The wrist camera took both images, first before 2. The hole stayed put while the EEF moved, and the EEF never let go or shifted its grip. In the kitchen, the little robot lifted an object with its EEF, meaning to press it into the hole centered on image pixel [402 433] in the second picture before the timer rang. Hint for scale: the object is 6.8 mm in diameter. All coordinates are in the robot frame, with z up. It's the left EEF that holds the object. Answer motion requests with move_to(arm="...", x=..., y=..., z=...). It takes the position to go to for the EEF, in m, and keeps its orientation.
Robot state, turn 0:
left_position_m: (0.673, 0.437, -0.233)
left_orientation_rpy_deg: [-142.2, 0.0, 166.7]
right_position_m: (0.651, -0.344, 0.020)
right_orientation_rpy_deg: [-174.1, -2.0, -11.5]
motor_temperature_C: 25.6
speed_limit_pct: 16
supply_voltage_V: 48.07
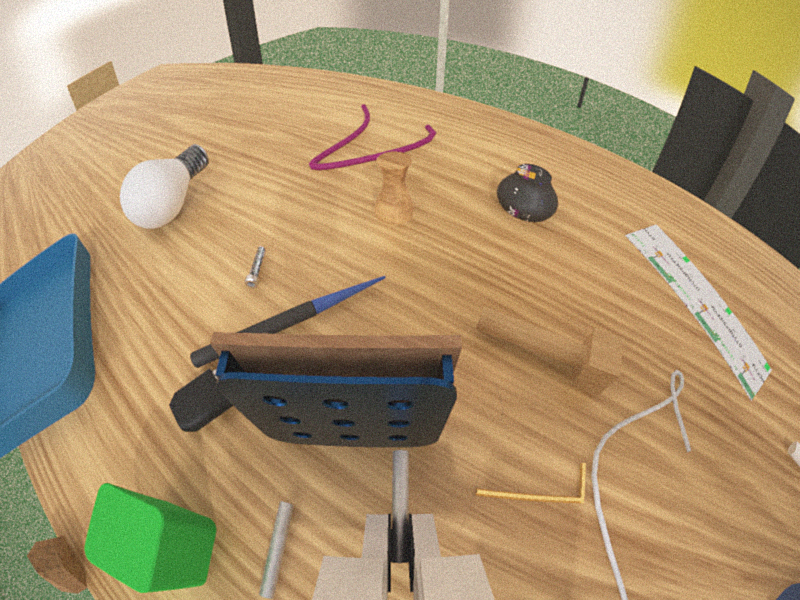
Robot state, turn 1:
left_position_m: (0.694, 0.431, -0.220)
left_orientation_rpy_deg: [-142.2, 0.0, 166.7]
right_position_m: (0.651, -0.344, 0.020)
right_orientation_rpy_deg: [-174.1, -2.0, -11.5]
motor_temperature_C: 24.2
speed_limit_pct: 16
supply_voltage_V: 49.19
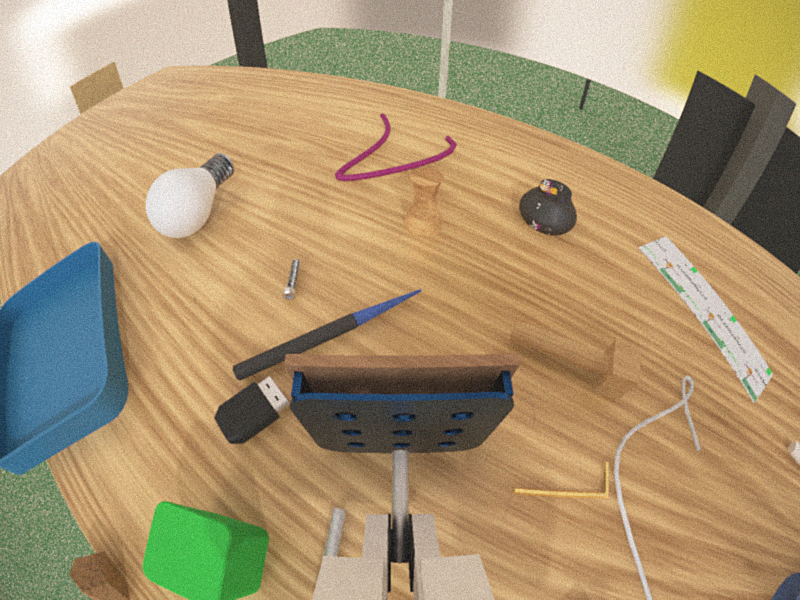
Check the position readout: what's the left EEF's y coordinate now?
0.431 m
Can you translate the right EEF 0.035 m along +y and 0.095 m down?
move_to(arm="right", x=0.651, y=-0.309, z=-0.075)
